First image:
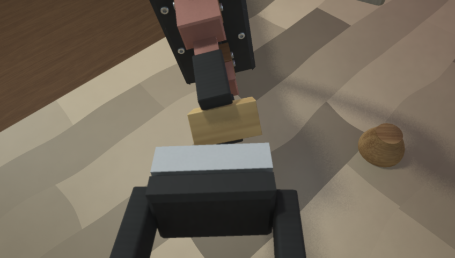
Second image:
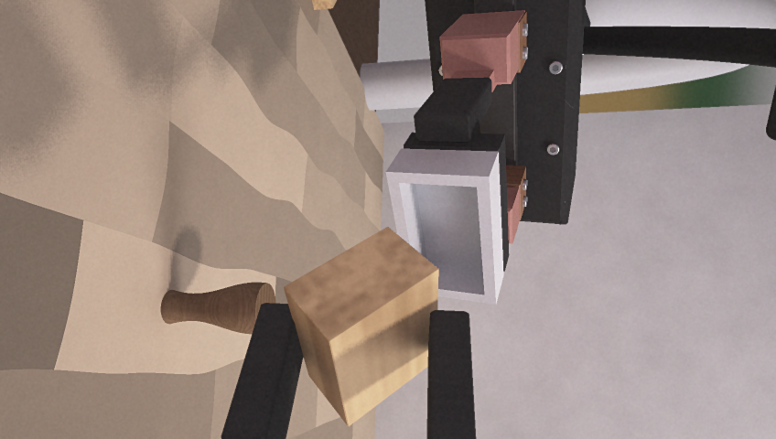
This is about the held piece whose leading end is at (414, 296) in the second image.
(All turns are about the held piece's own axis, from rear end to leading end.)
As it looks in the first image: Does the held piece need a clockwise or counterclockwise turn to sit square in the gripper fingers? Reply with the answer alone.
Counterclockwise
